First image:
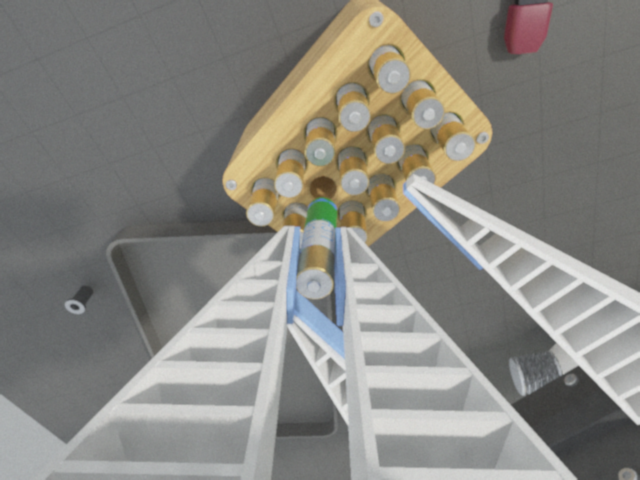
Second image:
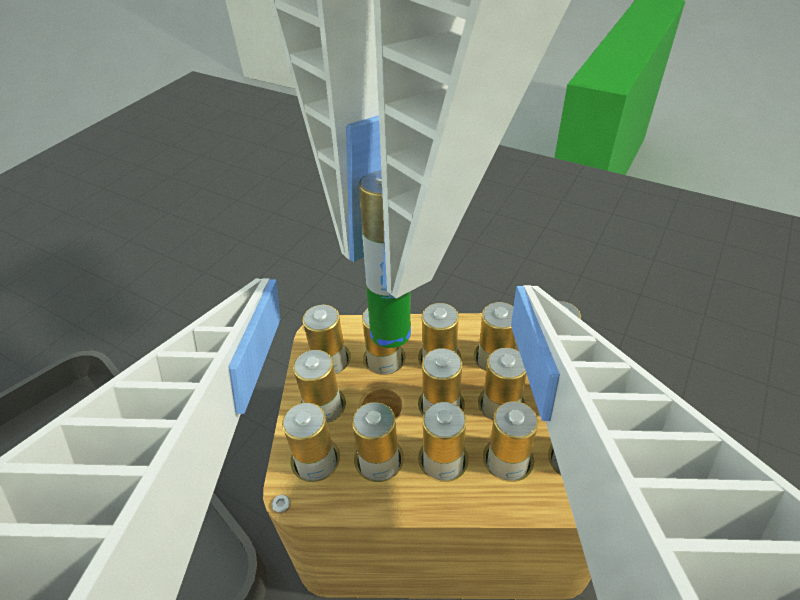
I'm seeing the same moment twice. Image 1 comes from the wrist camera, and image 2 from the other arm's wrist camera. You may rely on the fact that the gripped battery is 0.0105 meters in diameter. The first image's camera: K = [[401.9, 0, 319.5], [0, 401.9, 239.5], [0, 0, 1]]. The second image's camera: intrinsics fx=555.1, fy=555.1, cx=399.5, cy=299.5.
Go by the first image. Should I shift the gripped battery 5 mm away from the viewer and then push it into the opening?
No. Swing the gripped battery's back end 3° to the right and 4° away from the viewer, pivoting on its tip. Then make that move, and push it straight in.
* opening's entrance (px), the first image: [323, 189]
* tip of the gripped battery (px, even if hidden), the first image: [322, 210]
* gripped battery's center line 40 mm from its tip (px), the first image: [315, 275]
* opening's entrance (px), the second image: [381, 404]
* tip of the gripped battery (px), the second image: [390, 334]
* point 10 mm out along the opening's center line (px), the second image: [379, 383]
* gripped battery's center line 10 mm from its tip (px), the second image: [389, 305]
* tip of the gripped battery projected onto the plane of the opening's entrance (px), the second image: [395, 393]
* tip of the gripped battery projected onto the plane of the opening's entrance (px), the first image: [322, 178]
